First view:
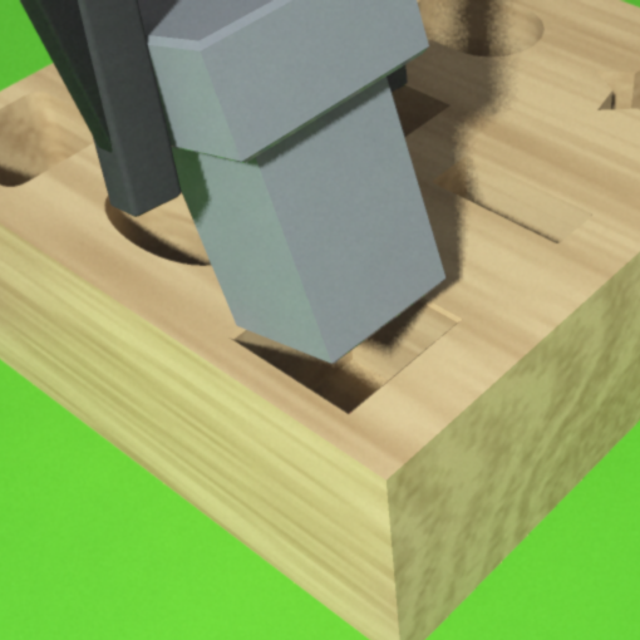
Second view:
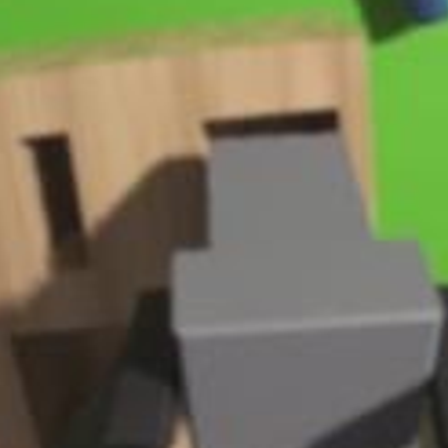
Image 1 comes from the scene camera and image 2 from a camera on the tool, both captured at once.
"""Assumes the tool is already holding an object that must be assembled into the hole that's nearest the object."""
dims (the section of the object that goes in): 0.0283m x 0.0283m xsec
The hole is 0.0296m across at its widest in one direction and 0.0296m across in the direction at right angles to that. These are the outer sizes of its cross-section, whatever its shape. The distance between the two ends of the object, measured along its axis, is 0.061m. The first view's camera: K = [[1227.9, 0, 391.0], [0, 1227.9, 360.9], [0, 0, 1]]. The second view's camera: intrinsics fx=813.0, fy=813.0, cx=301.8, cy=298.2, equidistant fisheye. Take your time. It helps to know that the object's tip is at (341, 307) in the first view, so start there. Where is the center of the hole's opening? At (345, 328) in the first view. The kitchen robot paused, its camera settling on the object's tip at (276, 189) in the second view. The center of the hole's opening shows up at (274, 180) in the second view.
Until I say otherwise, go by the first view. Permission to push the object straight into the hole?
No. Swing the object's rear end 12° to the right and 13° toward the viewer, pivoting on its tip. Twist it 3° anticlockwise, as seen from its rear end. Then push it straight in.
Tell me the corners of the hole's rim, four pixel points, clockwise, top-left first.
(233, 336), (342, 255), (457, 319), (348, 410)
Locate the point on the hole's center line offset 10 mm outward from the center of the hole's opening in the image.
(340, 288)
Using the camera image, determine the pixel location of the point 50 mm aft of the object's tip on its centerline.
(250, 50)
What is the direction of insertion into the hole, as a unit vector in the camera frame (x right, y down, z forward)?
[0.05, 0.70, 0.71]
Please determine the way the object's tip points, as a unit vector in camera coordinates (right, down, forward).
[0.27, 0.80, 0.53]
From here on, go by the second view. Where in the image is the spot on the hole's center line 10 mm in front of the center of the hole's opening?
(277, 194)
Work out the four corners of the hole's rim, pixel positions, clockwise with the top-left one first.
(200, 123), (336, 109), (343, 235), (215, 248)
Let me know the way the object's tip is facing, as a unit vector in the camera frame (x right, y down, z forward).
[-0.11, -0.68, 0.72]
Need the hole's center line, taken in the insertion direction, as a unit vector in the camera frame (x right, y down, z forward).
[-0.09, -0.43, 0.90]
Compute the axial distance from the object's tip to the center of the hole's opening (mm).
5.2 mm
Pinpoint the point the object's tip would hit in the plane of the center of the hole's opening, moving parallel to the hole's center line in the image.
(274, 181)
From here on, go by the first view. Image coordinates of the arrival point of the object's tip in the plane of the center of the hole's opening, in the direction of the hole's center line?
(343, 327)
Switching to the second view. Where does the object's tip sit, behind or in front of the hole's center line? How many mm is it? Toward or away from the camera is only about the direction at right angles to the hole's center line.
behind, 0.4 mm
